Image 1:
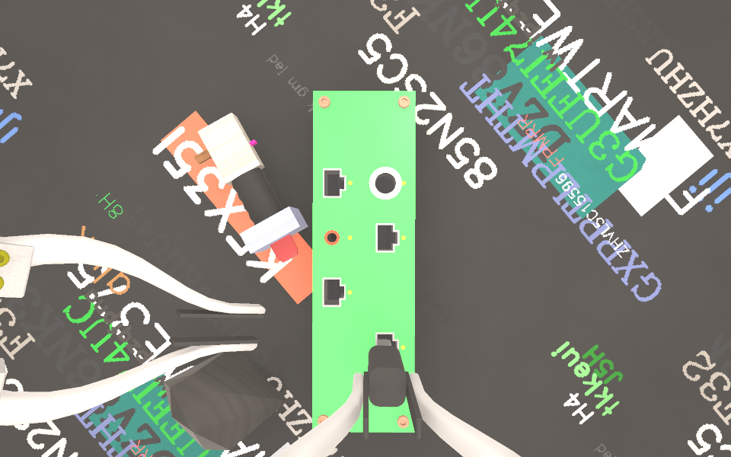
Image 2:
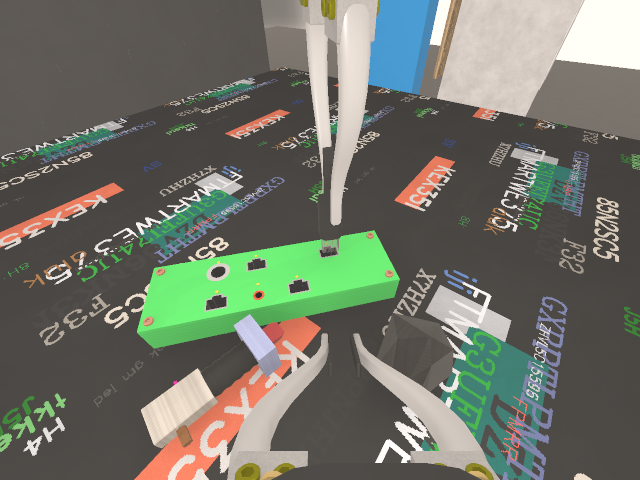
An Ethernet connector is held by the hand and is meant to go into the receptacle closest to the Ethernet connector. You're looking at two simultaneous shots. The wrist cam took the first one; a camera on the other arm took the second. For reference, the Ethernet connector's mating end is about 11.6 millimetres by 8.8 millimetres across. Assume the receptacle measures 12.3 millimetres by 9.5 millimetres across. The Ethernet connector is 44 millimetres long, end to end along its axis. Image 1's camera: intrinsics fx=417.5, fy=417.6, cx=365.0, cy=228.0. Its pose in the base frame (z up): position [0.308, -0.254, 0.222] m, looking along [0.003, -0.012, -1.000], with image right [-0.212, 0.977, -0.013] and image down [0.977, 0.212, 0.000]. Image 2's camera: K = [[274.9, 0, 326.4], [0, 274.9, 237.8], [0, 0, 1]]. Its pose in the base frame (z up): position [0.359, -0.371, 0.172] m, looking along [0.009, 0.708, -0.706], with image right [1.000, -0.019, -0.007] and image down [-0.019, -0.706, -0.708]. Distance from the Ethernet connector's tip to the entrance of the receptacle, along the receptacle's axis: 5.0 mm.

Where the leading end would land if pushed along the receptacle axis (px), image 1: (382, 348)
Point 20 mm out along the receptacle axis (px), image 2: (328, 232)
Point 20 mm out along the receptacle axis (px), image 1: (386, 360)

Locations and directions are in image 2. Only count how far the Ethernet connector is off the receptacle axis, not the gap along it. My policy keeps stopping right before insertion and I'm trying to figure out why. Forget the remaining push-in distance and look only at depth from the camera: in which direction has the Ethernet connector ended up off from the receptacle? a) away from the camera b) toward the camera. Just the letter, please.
b
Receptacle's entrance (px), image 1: (384, 347)
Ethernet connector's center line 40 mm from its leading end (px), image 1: (386, 383)
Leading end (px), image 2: (330, 248)
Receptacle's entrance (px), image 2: (328, 252)
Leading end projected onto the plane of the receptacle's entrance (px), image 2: (330, 253)
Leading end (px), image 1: (382, 351)

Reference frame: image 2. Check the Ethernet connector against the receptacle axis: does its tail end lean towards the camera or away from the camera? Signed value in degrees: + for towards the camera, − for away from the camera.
-1
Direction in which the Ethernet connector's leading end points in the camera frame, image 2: [0.01, 0.72, 0.70]
